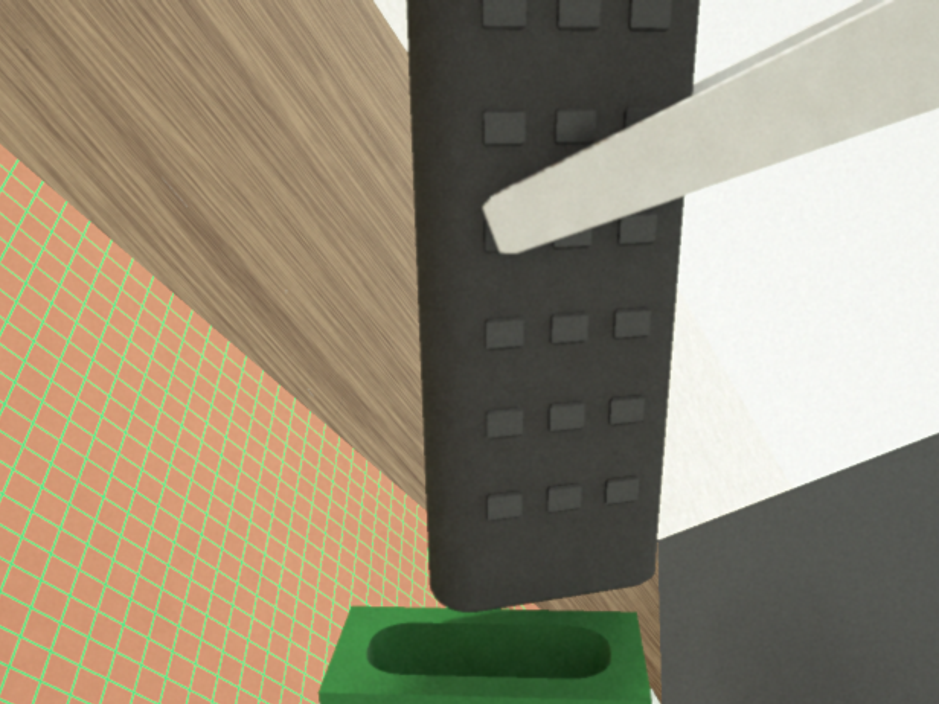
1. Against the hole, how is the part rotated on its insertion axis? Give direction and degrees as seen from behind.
Anticlockwise 20.8°
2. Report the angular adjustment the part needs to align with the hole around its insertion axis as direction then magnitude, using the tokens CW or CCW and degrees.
CW 20.8
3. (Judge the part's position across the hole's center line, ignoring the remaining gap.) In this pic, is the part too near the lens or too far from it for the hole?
Too far
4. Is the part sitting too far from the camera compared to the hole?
Yes
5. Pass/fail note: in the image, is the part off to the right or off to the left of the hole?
Off to the right
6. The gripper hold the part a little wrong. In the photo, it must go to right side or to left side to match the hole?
Left side
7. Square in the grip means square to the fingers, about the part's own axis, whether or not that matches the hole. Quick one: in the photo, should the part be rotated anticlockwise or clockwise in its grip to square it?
It should be rotated clockwise in its grip.
